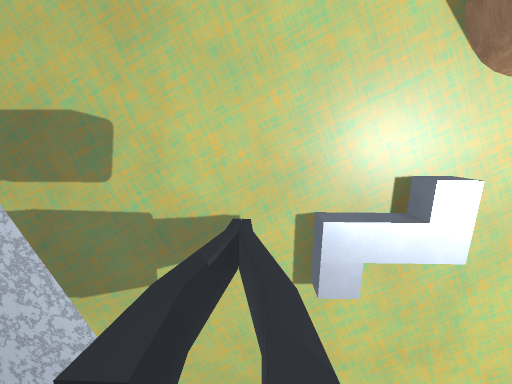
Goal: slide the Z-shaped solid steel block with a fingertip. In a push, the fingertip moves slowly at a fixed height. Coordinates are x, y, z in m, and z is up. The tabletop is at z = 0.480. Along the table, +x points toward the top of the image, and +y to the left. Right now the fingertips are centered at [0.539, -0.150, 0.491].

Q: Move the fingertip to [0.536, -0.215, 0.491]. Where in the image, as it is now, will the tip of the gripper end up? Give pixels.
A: [338, 240]

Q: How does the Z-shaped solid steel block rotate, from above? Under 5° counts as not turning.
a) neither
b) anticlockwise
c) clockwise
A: a

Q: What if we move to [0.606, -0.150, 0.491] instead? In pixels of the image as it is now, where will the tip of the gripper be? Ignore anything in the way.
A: [240, 131]

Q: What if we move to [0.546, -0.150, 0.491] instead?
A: [241, 225]

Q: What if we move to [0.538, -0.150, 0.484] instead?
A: [242, 233]

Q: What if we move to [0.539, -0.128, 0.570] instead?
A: [144, 341]

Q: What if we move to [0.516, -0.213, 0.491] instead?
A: [333, 268]
